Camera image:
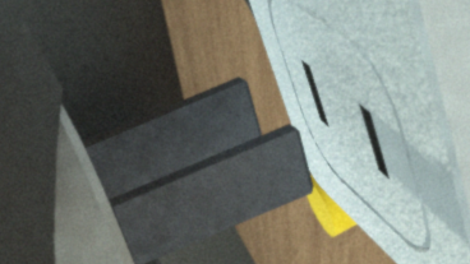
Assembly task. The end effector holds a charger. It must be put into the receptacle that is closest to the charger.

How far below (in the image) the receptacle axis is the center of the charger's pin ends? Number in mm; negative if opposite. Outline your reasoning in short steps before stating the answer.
Tip at (277, 130), receptacle at (343, 116)
Gap along the axis ≈ 6.1 mm
Pushed straight in, it lands at (338, 100)
Its miss has a component of 16.8 px toward the top of the picture
Scale that way ≈ 11.04 px/mm
Offset = 16.8 / 11.04 = 1.5 mm
Answer: -1.5

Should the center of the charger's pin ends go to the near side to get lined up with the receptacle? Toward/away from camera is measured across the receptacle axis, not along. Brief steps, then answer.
Tip at (277, 130), receptacle at (343, 116)
Gap along the axis ≈ 6.1 mm
Pushed straight in, it lands at (338, 100)
Its miss has a component of 2.8 px to the near side
Scale that way ≈ 2.96 px/mm
Offset = 2.8 / 2.96 = 0.9 mm
Answer: No

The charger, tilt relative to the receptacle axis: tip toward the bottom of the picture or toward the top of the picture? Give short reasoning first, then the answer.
Tip at (277, 130)
20 mm back along its center line: (73, 216)
If it were straight, that would be at (79, 228)
The difference has a component of 13.8 px toward the top of the picture
At about 11.03 px/mm, that's 13.8 / 11.03 = 1.3 mm
Its tail end leans asin(1.3 / 20) = 4° that way, so its tip points toward the bottom of the picture
Answer: Down

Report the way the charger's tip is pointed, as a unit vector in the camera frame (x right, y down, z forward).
[0.92, -0.39, 0.00]

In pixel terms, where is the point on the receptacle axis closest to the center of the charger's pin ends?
(283, 146)
